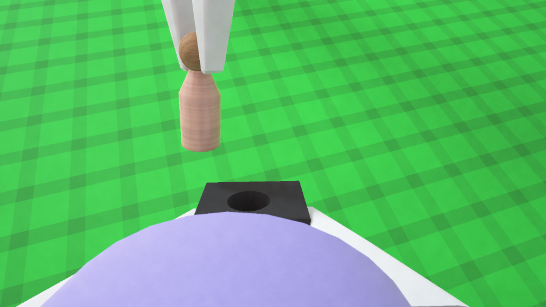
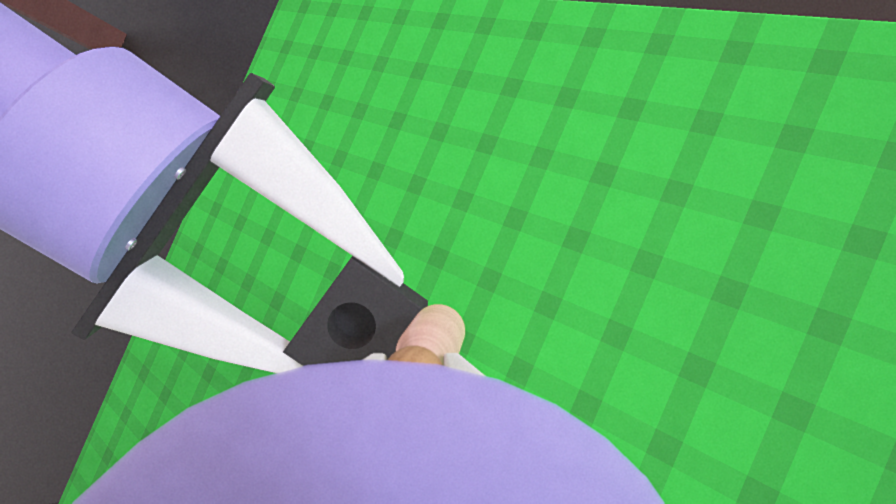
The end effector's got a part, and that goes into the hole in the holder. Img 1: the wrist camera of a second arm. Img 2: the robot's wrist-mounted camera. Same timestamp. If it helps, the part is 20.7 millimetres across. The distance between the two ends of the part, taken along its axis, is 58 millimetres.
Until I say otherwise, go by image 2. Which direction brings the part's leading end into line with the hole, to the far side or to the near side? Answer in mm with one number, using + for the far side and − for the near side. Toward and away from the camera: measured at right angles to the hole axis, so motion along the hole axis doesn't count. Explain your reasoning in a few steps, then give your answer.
Image 2: leading end at (438, 329), hole at (351, 325)
Image 1: leading end at (201, 144), hole at (248, 200)
Let g be the gap along the axis, d the offset away from image 2's camera, and s the offset to the right in image 2
s ≈ 34.9 mm
In image 2 it looks -14.4 mm out along the axis: 0.34 g + 0.92 d - 0.22 s = -14.4
In image 1 it looks 31.7 mm out along the axis: 0.88 g + 0.14 d + 0.44 s = 31.7
Solving: g = 21.0 mm, d = -15.1 mm
Answer: 15.1

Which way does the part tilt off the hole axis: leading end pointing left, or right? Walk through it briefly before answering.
Leading end at (438, 329)
30 mm back along its center line: (425, 355)
If it were straight, that would be at (439, 357)
The difference has a component of 13.9 px left
At about 2.99 px/mm, that's 13.9 / 2.99 = 4.6 mm
Its rear end leans asin(4.6 / 30) = 9° that way, so its leading end points right
Answer: Right

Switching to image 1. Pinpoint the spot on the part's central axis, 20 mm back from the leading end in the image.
(200, 109)

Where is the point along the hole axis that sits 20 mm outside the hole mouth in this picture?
(247, 162)

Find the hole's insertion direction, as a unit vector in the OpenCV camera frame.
[0.00, 0.94, 0.33]

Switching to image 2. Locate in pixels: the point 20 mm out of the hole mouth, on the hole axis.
(343, 341)

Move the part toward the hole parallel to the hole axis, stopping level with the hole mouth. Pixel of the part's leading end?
(438, 315)

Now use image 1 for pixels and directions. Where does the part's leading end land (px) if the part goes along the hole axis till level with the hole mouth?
(204, 178)

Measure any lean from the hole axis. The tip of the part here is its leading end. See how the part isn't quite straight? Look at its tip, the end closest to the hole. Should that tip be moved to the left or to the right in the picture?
Right

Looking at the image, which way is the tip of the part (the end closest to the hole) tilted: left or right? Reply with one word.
left
